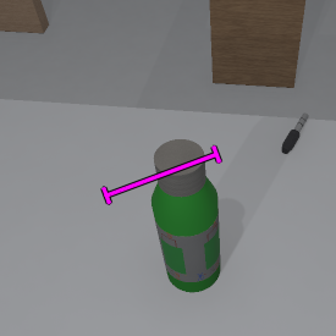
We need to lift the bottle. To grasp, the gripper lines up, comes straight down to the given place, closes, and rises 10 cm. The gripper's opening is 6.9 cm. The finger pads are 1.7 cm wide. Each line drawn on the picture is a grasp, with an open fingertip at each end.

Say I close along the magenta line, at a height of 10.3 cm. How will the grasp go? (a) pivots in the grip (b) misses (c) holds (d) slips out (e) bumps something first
c
